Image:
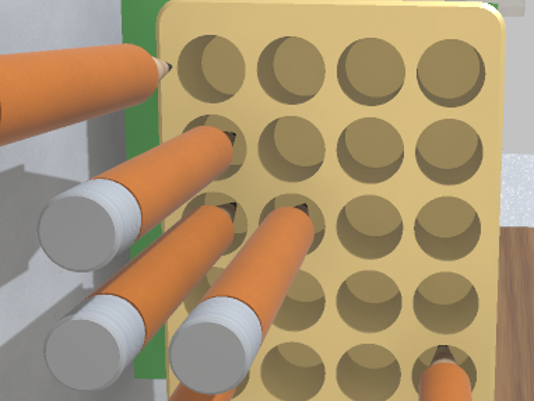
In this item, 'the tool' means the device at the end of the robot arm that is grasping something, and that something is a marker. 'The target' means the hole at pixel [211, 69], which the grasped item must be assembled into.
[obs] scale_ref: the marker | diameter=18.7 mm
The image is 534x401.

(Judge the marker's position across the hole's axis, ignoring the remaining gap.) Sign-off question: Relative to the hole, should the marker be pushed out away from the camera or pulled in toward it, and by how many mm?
In toward the camera, 13 mm
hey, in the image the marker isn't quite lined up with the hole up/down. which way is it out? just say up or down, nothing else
up
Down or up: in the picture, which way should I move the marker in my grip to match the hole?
down
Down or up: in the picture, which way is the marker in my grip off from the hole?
up
